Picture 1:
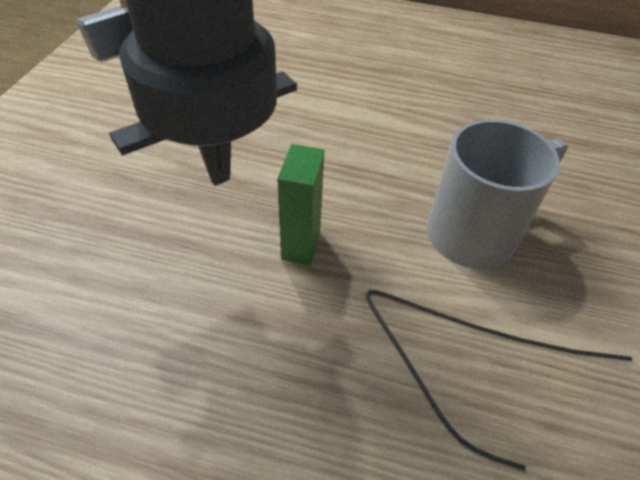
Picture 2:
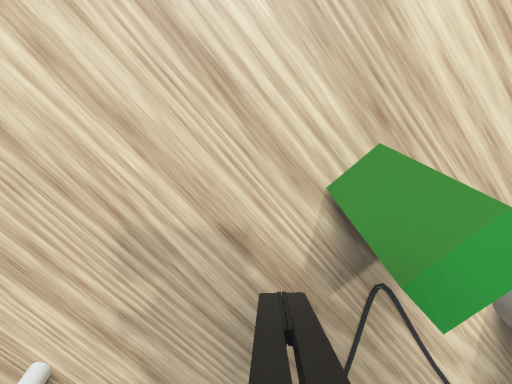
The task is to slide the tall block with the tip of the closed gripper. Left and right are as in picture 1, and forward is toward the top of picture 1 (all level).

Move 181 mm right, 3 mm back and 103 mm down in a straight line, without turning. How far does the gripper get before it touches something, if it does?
About 153 mm
